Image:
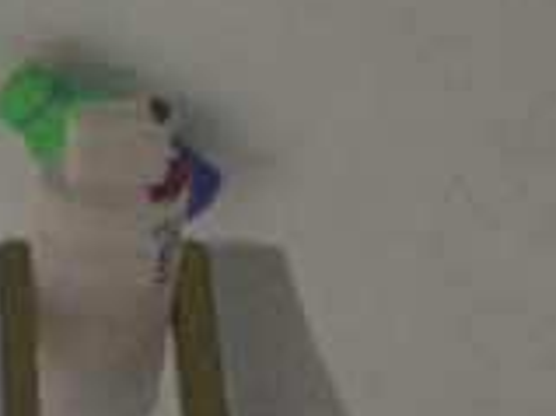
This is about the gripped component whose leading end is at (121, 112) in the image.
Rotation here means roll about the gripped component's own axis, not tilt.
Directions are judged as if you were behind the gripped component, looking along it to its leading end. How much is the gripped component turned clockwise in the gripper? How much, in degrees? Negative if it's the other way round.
4.2
